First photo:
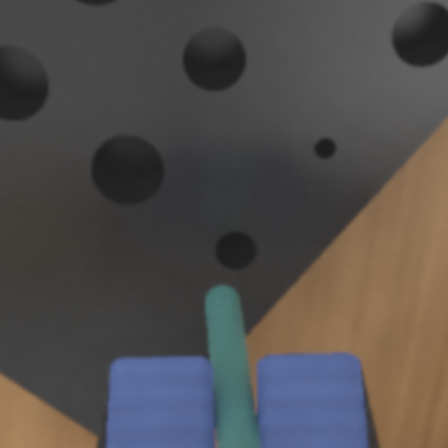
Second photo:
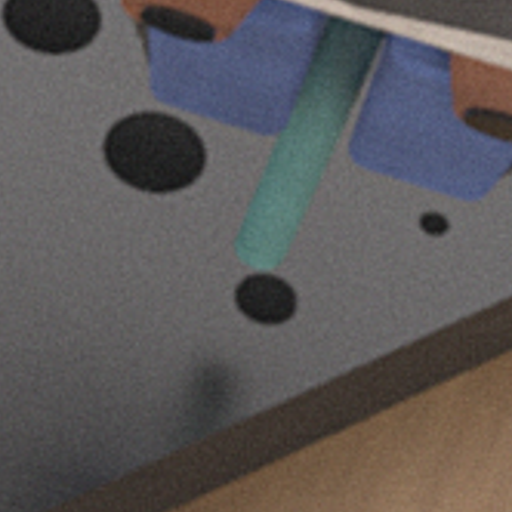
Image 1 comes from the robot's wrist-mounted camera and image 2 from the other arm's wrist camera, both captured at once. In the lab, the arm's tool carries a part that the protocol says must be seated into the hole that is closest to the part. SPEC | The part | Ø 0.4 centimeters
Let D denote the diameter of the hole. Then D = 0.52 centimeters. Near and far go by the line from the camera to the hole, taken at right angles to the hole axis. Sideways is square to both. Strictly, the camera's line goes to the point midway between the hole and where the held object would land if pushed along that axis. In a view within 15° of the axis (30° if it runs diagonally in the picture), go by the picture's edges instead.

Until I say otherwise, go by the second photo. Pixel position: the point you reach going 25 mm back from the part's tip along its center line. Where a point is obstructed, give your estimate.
(351, 38)

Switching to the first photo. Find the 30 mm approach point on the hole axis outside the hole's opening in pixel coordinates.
(239, 370)

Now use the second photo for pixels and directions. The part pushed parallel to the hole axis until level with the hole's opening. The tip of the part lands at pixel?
(237, 314)

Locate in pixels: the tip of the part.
(260, 247)

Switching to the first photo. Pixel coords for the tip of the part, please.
(222, 301)

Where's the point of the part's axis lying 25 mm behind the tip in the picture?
(235, 412)

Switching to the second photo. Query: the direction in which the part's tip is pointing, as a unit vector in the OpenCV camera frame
[-0.06, 0.52, 0.85]

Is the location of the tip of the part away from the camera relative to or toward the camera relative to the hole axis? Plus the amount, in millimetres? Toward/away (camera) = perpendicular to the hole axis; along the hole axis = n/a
toward, 2.4 mm

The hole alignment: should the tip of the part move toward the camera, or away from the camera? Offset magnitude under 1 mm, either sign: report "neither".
away

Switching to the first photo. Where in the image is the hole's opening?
(235, 250)

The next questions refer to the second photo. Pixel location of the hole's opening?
(266, 299)

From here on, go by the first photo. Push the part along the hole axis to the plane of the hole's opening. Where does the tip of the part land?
(222, 268)

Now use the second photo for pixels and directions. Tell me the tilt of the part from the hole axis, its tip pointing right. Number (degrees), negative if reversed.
-2.8

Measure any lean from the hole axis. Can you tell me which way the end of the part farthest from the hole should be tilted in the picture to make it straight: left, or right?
Left

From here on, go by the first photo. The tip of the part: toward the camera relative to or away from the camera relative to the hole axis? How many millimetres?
away, 2.4 mm

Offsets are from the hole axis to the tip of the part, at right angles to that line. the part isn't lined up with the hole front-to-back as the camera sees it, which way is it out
back, away from the camera
